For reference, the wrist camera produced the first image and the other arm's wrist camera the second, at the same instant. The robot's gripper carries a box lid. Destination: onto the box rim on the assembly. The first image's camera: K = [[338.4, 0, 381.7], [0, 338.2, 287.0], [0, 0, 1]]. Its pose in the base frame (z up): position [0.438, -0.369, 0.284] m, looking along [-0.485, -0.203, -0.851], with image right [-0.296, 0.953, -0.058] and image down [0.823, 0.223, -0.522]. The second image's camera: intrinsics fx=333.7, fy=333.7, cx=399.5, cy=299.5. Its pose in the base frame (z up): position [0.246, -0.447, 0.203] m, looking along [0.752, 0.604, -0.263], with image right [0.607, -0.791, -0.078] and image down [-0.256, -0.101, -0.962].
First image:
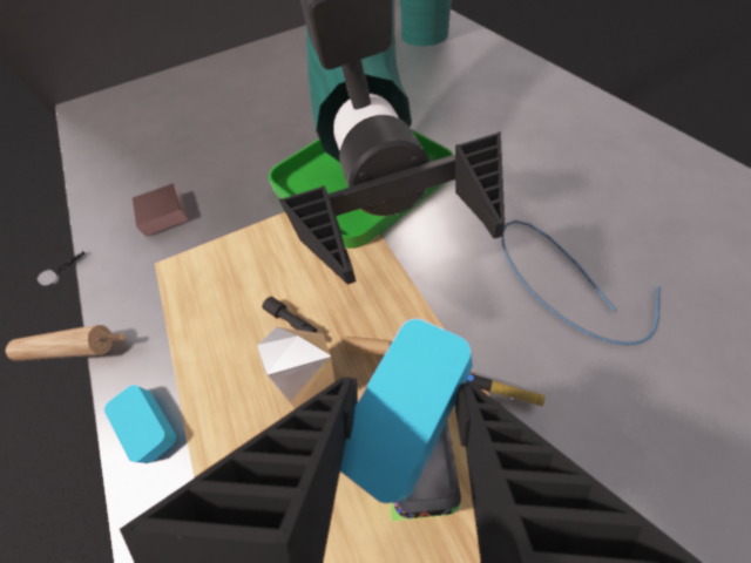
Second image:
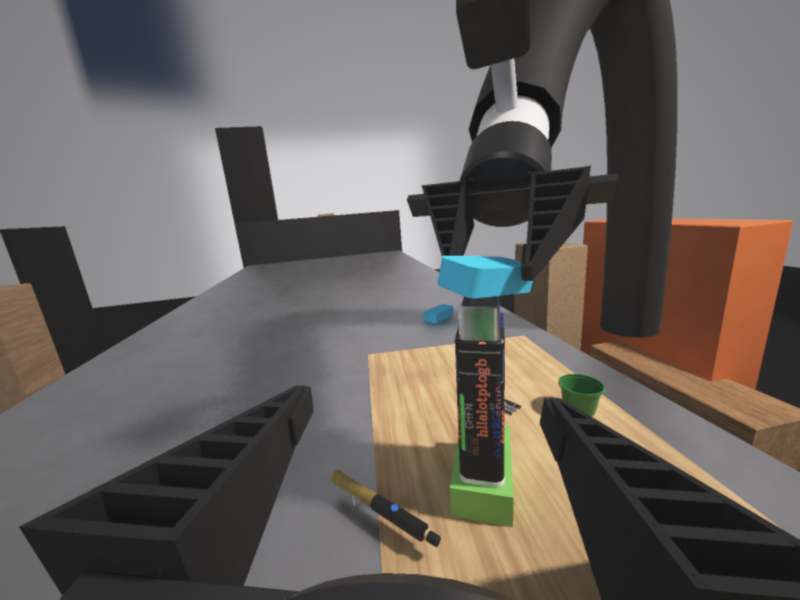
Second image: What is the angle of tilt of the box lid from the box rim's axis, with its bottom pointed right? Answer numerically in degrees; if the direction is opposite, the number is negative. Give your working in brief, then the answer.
Bottom at [485, 287]
10 mm back along its center line: [489, 270]
If it were straight, that would be at [484, 269]
The difference has a component of 4.3 px right
At about 1.93 px/mm, that's 4.3 / 1.93 = 2.2 mm
Its top leans asin(2.2 / 10) = 13° that way, so its bottom points left
So: -13
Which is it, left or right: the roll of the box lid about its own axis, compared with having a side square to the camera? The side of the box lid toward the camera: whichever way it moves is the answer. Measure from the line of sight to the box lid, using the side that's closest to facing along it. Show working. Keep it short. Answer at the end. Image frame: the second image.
Across its bottom, its midline runs from [467, 281] to [504, 295]
Square to the camera, that would run from [461, 283] to [509, 293]
So it's rolled about 36° left
So: Left
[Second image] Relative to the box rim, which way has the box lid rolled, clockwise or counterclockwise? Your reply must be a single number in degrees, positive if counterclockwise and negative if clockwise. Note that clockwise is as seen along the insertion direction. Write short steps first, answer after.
Across its bottom, its midline runs from [467, 281] to [504, 295]
Matched to the box rim, that would run from [461, 283] to [509, 292]
So it's rolled about 37° clockwise
So: -37
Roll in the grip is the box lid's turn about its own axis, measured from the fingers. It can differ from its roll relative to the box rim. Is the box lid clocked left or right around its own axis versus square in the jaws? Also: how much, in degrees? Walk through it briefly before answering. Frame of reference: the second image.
Across its bottom, its midline runs from [467, 281] to [504, 295]
Square in the fingers, that would run from [462, 282] to [509, 293]
So it's rolled about 28° left
So: Left, 28°
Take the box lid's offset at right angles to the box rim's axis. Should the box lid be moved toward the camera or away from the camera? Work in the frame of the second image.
away from the camera
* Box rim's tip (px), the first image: [420, 428]
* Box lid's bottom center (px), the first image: [411, 408]
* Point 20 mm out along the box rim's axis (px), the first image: [423, 418]
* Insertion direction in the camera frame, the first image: [0.06, 0.52, 0.85]
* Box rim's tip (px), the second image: [480, 295]
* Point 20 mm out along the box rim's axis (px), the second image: [480, 260]
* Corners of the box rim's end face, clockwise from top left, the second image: [466, 285], [499, 284], [499, 308], [457, 308]
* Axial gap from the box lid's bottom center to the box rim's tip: 5.8 mm
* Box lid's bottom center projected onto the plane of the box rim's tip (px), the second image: [485, 298]
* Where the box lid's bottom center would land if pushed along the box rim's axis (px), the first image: [410, 411]
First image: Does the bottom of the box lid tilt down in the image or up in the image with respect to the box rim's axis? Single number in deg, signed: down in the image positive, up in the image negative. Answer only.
-2
